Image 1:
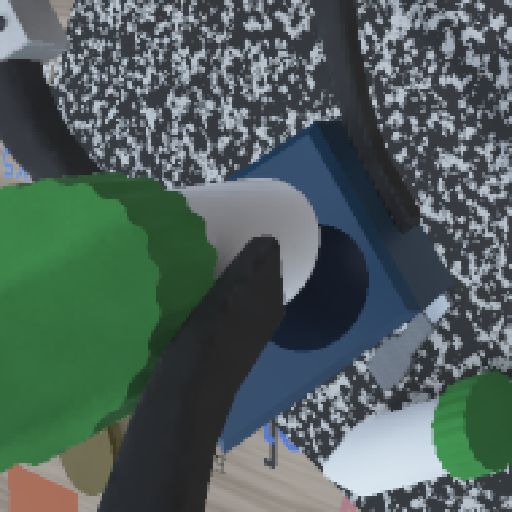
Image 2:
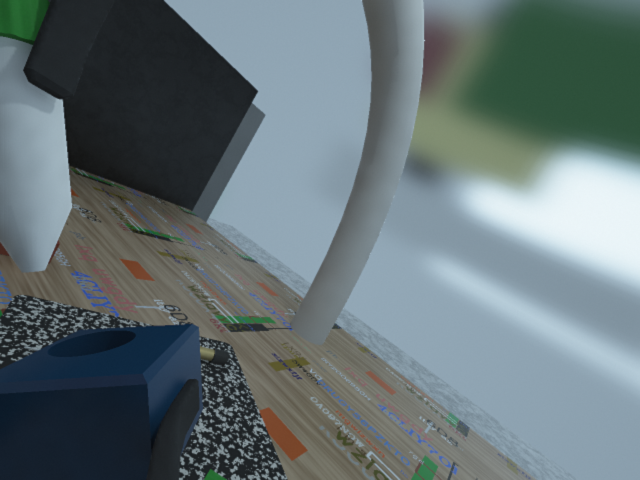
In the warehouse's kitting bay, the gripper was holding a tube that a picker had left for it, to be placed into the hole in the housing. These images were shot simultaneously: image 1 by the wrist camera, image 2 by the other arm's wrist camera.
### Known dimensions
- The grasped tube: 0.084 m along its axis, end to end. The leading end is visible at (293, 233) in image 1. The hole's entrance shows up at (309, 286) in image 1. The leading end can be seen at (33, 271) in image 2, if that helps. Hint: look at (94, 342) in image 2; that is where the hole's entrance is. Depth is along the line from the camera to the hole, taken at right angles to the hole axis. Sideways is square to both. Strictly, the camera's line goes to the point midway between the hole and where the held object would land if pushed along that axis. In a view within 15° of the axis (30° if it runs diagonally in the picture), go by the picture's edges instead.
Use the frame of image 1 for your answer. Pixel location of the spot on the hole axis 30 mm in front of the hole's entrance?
(253, 314)
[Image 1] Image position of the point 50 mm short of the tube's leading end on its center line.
(172, 271)
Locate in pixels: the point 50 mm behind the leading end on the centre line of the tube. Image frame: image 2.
(19, 116)
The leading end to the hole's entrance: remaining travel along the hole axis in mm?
27.8 mm
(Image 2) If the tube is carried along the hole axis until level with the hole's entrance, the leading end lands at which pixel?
(39, 353)
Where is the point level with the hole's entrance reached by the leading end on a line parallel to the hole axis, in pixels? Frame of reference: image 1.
(339, 218)
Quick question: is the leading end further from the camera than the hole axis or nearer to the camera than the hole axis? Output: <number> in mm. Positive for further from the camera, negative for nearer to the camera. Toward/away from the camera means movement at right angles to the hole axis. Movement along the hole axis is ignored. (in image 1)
-9.9
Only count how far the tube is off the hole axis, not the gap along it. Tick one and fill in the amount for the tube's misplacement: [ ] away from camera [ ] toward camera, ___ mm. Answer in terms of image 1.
Toward camera, 9.9 mm
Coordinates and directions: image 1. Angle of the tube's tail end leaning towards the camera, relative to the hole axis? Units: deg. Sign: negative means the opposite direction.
1.5
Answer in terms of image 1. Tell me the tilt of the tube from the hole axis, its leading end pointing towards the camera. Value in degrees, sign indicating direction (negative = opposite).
-1.5
